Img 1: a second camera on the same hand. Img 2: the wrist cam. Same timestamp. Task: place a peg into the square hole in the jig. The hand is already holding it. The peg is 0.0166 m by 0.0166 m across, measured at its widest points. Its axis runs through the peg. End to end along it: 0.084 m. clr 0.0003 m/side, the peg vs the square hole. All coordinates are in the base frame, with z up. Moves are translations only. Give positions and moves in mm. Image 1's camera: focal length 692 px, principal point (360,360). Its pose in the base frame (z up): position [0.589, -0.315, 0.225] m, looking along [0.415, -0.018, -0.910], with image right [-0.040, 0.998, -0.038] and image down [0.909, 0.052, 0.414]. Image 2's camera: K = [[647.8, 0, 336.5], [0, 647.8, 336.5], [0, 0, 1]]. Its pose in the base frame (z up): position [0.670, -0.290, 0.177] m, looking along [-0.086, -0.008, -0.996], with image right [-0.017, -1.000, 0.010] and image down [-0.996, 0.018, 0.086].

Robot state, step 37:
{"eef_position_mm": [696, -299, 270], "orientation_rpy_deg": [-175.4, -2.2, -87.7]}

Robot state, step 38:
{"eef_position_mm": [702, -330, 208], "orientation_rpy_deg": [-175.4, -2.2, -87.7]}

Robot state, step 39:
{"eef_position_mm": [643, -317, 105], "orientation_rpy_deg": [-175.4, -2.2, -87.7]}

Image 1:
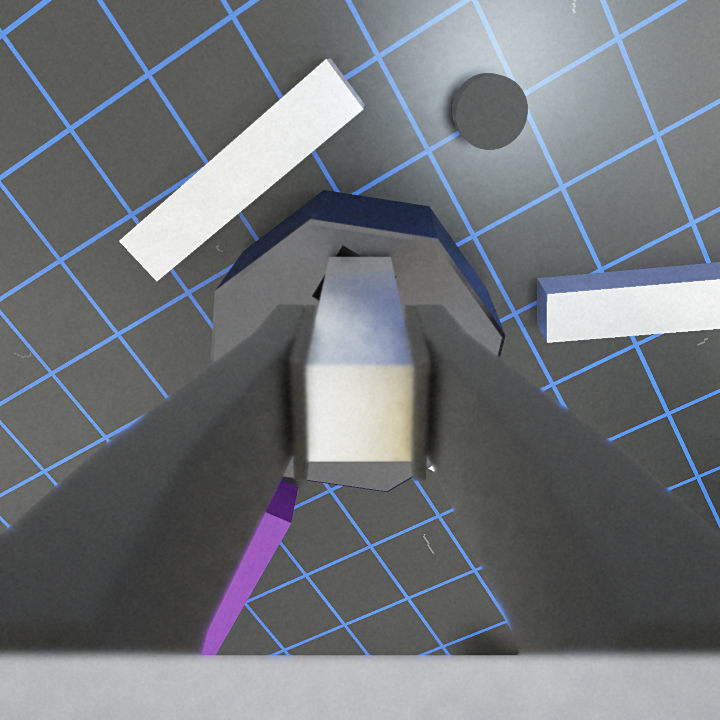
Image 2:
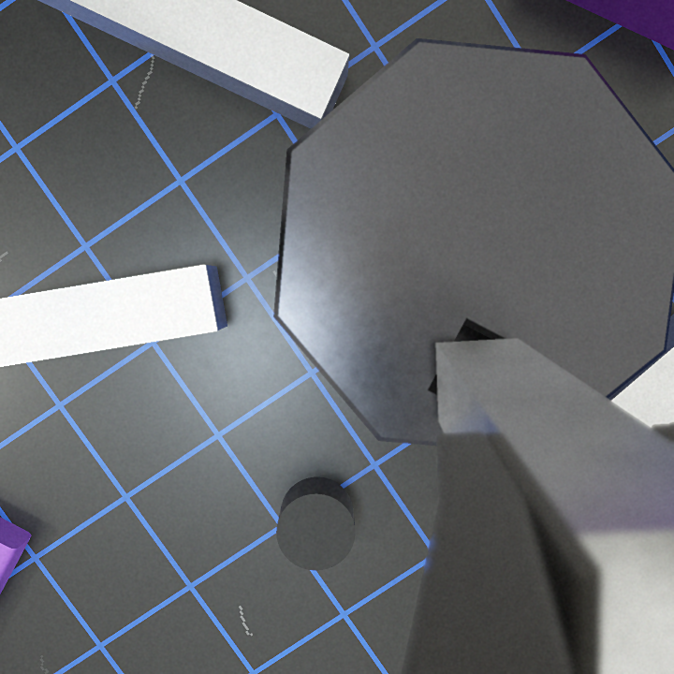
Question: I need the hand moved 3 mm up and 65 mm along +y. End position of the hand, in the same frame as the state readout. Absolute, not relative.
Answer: [643, -252, 108]
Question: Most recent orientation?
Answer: [-175.4, -2.2, -87.7]
